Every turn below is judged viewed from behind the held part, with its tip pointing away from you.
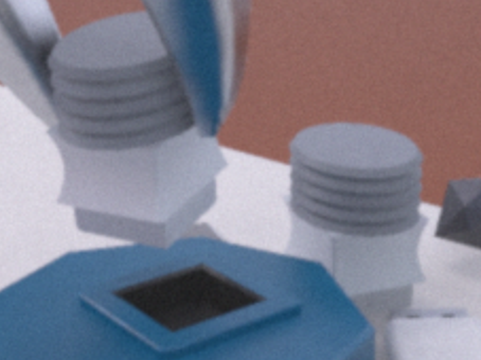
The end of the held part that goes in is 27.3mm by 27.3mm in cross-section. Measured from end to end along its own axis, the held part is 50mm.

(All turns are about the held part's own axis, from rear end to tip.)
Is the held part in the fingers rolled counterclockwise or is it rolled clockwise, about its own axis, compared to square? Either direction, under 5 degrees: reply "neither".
neither
